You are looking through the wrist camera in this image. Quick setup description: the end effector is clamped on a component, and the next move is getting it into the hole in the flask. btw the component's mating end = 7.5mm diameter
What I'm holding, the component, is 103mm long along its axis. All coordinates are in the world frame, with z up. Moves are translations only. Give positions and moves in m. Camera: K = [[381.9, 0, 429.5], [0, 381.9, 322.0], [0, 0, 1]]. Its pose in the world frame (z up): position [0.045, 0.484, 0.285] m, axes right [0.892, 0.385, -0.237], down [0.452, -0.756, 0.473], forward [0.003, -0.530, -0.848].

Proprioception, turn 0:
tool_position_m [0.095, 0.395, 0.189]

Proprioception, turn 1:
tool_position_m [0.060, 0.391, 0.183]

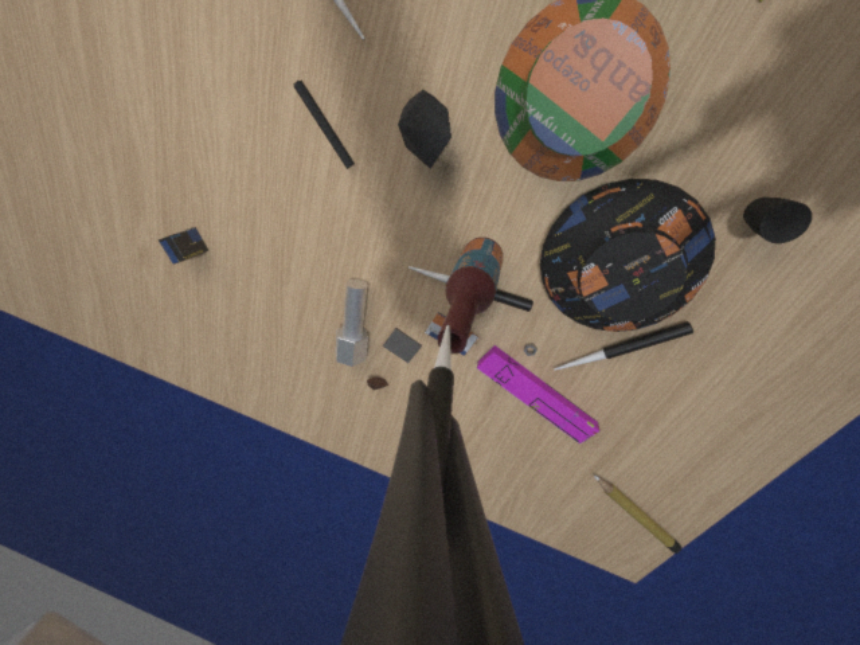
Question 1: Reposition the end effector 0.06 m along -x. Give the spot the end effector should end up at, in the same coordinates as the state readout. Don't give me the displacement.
[0.000, 0.391, 0.183]
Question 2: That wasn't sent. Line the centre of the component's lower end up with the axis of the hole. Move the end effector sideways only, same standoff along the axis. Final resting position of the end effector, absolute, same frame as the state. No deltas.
[0.065, 0.384, 0.183]
